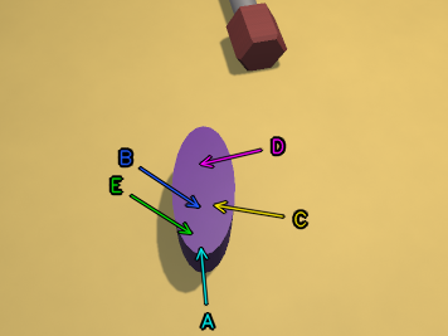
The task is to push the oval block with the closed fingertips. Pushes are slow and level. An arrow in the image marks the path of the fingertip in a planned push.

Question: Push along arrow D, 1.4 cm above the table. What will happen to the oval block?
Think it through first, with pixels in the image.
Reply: The push goes from (260, 150) to (201, 164).
In the image, it goes mostly left.
The center of mass is at (203, 198).
The push's line passes above the center of mass.
Pushing left, above the center of mass, turns it counterclockwise.
Answer: It slides, and turns counterclockwise by about 25° (seen from above).
